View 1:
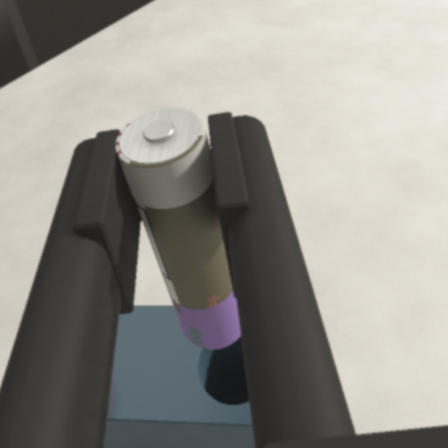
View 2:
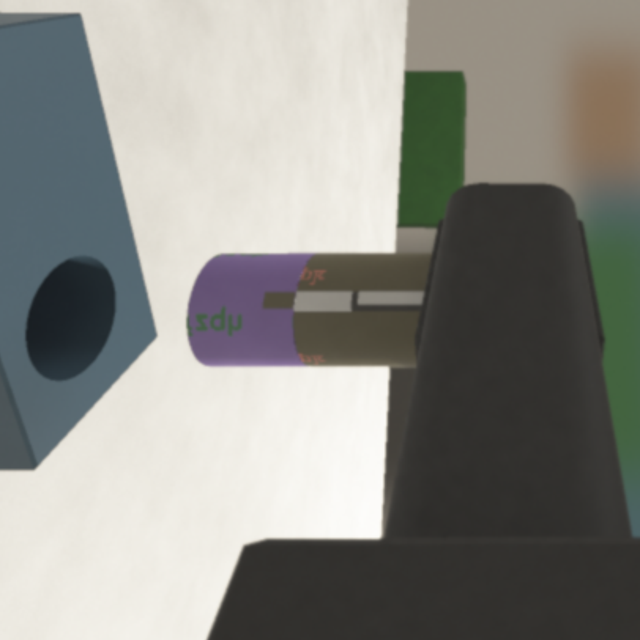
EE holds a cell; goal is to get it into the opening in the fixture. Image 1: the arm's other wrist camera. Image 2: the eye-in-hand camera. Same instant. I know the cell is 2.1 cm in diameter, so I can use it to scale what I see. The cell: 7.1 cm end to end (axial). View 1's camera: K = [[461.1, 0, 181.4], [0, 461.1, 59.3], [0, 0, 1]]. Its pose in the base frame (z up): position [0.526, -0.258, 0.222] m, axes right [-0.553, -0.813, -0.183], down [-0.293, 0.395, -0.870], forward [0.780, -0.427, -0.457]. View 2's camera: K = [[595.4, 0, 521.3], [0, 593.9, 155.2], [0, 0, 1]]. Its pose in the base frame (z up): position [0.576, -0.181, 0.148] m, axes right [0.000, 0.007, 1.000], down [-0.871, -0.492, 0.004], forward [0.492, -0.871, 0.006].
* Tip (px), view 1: [214, 313]
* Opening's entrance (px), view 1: [232, 365]
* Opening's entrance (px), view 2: [75, 316]
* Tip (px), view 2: [217, 308]
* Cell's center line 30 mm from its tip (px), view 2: [372, 308]
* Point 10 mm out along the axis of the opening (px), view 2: [127, 316]
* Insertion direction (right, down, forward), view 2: [-1.00, 0.00, -0.01]
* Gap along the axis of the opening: 27.6 mm
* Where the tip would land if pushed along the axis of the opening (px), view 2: [72, 308]
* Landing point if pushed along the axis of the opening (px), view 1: [226, 365]
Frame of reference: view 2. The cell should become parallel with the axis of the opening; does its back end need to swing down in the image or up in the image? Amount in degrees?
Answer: 0°
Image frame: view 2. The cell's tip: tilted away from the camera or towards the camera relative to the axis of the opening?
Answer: Away
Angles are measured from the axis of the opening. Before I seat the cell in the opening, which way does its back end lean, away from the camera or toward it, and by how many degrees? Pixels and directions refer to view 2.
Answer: Toward the camera, by 2 degrees.
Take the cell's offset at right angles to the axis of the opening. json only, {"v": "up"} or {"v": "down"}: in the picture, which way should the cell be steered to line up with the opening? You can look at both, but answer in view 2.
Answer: {"v": "down"}
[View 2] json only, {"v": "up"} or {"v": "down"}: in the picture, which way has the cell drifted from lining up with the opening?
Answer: {"v": "up"}
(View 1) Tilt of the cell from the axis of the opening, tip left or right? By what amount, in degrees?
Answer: Right, 2°
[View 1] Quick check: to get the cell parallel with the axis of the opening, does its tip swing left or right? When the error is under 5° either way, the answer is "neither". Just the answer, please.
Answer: neither
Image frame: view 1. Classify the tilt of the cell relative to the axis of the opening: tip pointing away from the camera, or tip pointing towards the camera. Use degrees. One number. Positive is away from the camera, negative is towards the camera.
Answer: 1
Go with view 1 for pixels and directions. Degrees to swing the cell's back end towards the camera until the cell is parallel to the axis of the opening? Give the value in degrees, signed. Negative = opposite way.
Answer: -1
